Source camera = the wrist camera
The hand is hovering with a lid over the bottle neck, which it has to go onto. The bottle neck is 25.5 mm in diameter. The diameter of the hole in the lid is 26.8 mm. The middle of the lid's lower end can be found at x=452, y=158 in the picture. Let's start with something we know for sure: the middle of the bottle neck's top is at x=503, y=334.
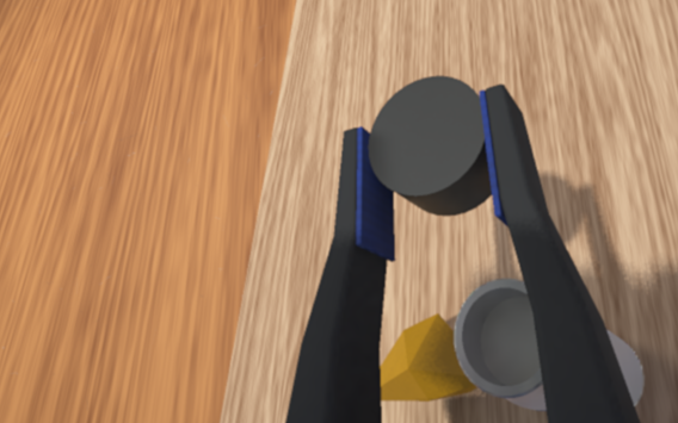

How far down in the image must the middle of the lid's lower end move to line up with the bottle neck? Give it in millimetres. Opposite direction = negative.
42.6
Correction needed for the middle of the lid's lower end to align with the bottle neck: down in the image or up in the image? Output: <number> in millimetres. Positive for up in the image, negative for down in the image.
-42.6
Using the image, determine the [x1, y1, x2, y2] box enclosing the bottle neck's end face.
[455, 280, 556, 395]
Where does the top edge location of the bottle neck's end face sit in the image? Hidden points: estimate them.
x=499, y=280
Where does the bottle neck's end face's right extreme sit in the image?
x=556, y=330
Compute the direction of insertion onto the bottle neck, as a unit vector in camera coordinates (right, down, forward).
[0.47, 0.46, 0.75]
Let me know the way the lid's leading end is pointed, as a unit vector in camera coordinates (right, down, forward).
[0.44, 0.43, 0.79]
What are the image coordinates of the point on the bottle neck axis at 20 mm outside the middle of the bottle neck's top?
x=468, y=320
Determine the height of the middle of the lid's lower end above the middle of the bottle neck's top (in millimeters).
8.1 mm
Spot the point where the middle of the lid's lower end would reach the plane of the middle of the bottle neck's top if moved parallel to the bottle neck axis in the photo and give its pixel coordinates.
x=465, y=170
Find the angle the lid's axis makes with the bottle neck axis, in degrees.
3°
